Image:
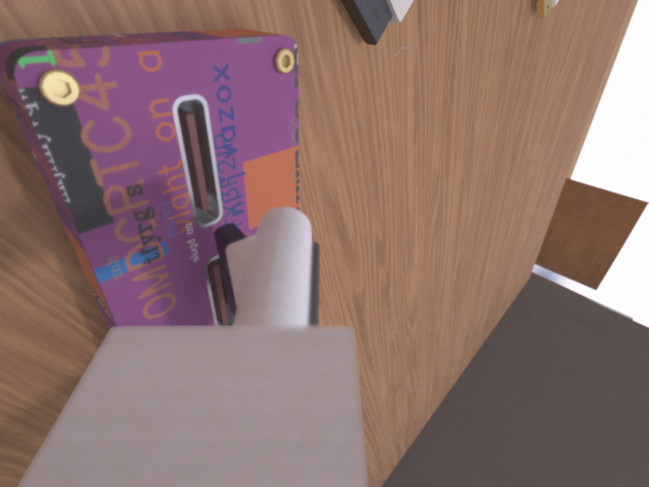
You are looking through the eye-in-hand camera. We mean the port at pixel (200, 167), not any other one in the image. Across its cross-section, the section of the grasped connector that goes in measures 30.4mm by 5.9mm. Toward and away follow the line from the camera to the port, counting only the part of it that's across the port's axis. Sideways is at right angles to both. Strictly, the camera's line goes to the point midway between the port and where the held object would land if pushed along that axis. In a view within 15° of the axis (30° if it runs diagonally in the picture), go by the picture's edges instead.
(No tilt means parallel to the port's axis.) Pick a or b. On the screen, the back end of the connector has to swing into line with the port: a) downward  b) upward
b
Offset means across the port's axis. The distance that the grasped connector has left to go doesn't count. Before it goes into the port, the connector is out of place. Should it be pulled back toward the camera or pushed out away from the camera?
Pulled back
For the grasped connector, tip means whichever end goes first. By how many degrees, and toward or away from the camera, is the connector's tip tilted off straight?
3.6 degrees, away from the camera.
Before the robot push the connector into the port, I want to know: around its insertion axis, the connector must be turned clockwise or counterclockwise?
Clockwise
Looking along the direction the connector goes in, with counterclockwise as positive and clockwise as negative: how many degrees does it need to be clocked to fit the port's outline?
-2.7°
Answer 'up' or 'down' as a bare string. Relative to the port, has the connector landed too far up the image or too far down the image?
down
